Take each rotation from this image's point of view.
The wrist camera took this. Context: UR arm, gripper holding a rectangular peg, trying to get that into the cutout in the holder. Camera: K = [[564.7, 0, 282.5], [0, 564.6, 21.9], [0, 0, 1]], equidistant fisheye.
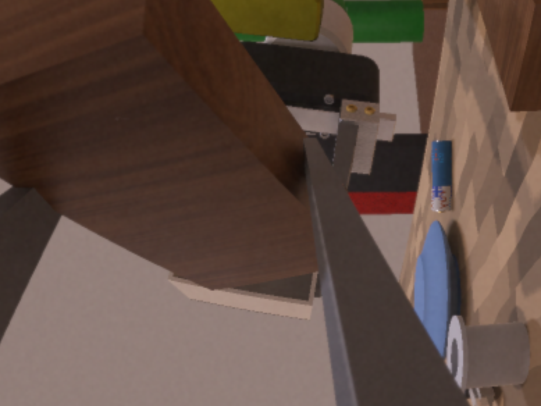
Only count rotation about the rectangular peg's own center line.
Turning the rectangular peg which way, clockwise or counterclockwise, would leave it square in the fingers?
Clockwise

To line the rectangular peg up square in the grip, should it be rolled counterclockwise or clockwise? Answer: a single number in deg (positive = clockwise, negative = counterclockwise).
2
